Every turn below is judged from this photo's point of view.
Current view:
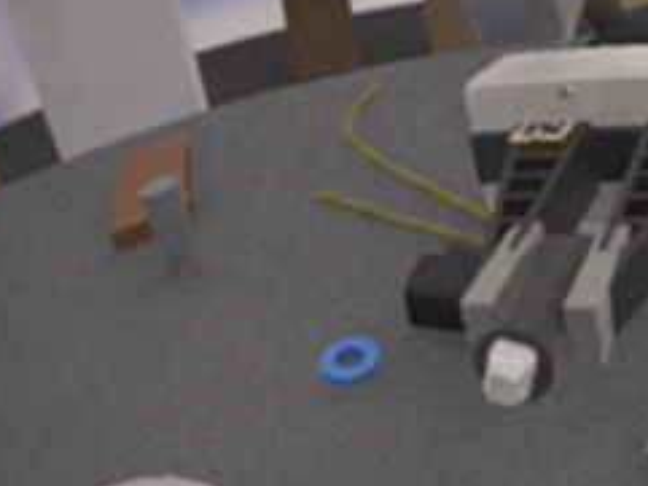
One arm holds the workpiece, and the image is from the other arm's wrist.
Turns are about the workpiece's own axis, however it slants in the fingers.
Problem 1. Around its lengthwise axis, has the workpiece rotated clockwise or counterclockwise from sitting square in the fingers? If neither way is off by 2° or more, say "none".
Clockwise
